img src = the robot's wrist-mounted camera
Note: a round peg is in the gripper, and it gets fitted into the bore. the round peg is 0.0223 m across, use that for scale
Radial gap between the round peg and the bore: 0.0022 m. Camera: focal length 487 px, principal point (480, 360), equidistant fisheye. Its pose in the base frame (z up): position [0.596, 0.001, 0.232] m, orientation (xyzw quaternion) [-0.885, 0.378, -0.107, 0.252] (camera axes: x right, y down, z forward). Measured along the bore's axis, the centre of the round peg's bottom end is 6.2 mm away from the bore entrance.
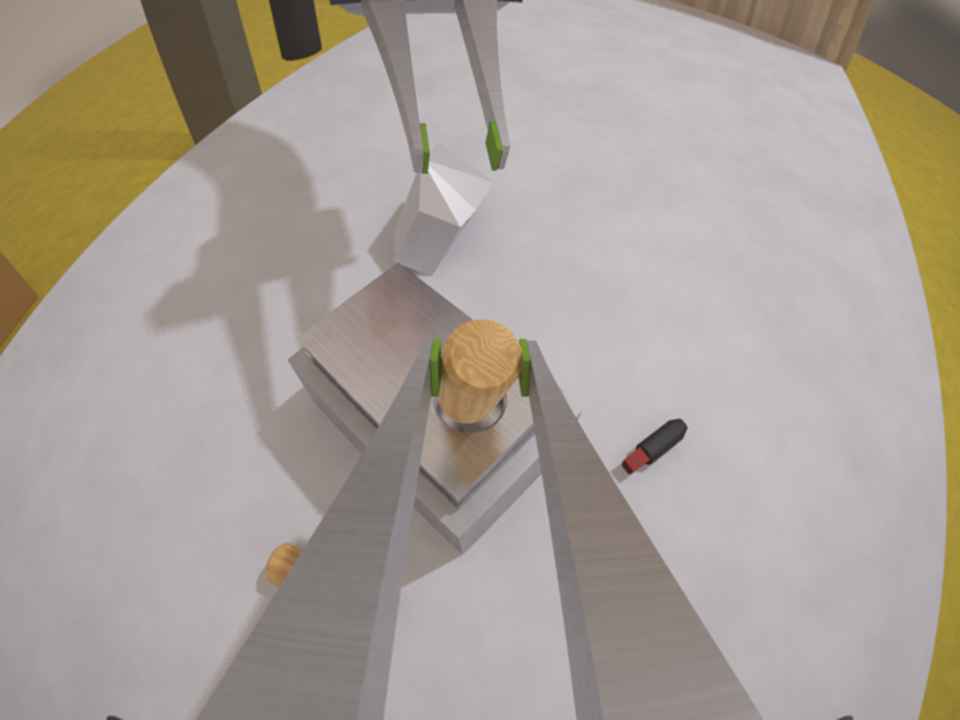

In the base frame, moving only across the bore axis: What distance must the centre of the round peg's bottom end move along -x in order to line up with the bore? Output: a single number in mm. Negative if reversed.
-1.9

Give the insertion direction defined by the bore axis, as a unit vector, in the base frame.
[0.00, 0.00, -1.00]

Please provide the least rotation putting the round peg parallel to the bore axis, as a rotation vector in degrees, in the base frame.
[-16, 7, 0]

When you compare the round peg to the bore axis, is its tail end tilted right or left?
right

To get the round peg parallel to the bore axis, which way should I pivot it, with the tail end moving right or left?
left
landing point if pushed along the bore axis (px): (466, 402)

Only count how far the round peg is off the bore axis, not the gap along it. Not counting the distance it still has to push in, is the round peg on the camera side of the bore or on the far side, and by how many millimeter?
On the camera side, 1.3 mm.

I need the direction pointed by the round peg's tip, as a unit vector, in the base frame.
[0.12, 0.27, -0.95]

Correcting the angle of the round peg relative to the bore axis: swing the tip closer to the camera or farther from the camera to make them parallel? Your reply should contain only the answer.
closer

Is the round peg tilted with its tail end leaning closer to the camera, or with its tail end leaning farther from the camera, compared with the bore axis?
closer
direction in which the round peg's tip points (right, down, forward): [-0.12, 0.27, 0.96]
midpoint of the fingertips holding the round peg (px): (479, 356)
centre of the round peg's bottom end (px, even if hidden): (466, 395)
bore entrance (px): (470, 399)
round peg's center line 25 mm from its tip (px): (473, 379)
